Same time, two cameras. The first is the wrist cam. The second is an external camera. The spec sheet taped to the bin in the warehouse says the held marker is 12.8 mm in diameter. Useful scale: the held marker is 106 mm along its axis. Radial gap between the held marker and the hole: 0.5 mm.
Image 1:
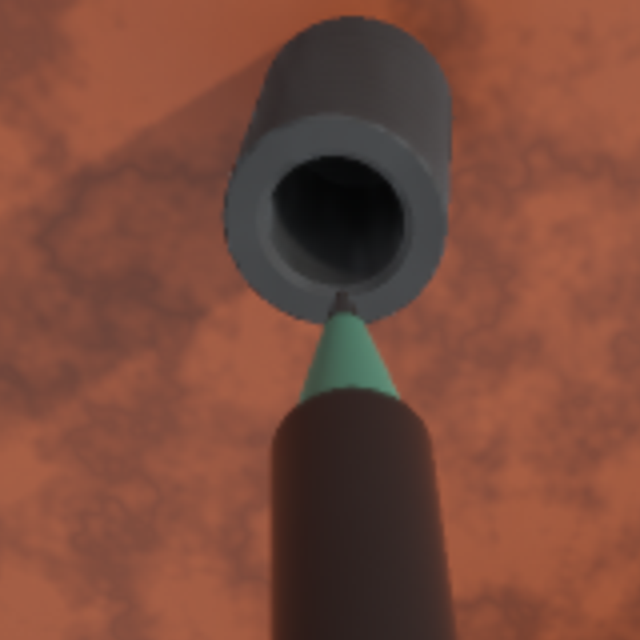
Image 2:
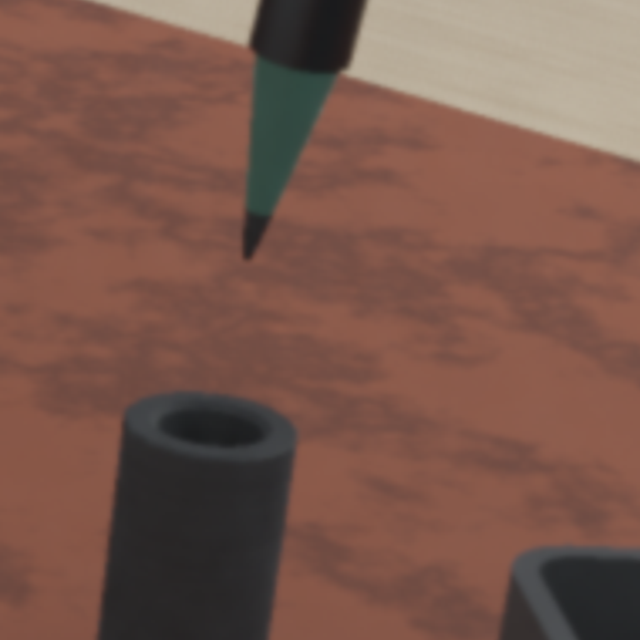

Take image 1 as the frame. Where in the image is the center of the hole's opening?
(335, 225)
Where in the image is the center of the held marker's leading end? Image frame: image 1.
(342, 297)
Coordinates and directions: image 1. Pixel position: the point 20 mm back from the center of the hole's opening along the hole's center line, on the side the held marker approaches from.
(320, 301)
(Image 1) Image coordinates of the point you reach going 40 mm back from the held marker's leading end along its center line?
(358, 547)
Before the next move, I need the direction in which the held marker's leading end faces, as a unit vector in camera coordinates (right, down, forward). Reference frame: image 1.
[-0.14, -0.56, 0.82]
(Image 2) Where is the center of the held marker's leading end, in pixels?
(246, 258)
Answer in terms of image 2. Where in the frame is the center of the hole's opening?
(210, 423)
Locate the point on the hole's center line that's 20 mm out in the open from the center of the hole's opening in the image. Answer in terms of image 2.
(230, 275)
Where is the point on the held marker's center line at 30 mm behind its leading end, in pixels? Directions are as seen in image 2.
(304, 33)
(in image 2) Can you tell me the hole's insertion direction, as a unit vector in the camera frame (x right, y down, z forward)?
[-0.06, 0.90, 0.43]
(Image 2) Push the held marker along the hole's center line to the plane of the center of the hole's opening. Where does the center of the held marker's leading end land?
(225, 420)
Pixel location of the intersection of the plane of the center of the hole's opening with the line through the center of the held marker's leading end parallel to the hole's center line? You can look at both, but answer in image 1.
(356, 214)
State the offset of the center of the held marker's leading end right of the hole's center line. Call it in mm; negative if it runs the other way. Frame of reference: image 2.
1.7
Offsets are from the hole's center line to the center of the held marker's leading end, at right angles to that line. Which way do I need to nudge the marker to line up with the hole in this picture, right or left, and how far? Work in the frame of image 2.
Left, 1.7 mm
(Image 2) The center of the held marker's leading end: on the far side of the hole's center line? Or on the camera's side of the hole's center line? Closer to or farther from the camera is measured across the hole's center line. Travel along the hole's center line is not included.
far side
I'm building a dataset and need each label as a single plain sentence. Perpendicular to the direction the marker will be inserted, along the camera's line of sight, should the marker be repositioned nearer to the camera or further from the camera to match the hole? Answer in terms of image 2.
It should be repositioned nearer to the camera.
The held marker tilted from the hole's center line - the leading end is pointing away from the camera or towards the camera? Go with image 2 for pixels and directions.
away
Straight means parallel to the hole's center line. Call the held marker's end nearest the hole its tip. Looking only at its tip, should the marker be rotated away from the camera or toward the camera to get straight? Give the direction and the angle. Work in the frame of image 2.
Toward the camera, 3.6°
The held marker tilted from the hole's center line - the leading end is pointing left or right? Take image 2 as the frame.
left
